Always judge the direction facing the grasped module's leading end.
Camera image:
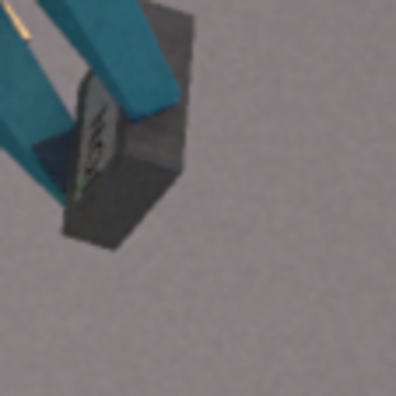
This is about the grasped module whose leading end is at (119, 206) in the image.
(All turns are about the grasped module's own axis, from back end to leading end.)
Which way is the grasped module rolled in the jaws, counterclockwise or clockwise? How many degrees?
Clockwise, 5°
